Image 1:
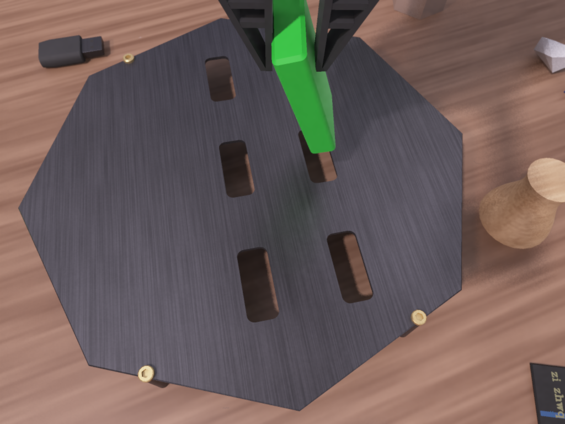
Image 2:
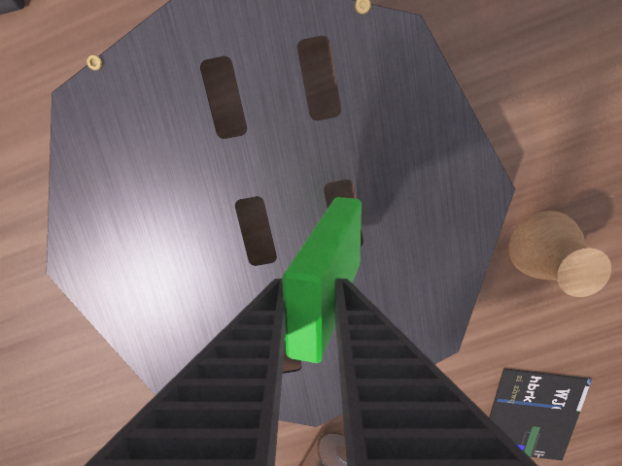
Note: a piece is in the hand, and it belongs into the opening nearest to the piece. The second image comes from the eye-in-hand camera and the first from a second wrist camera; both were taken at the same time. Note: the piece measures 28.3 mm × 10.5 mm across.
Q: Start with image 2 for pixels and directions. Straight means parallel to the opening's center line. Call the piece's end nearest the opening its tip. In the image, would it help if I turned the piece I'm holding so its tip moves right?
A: No
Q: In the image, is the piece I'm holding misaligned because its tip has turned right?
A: Yes
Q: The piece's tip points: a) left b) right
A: b
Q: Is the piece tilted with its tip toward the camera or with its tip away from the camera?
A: It's tilted 4° with its tip toward the camera.
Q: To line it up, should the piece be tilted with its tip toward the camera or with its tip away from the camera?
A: Tilt it 4° with its tip away from the camera.
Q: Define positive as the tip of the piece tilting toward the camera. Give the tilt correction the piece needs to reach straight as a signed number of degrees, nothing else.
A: -4
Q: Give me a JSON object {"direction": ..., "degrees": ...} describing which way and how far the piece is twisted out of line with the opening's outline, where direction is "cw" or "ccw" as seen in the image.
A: {"direction": "cw", "degrees": 11}
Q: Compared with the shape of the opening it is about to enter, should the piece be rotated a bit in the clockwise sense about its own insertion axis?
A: No
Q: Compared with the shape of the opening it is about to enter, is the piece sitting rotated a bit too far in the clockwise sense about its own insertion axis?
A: Yes
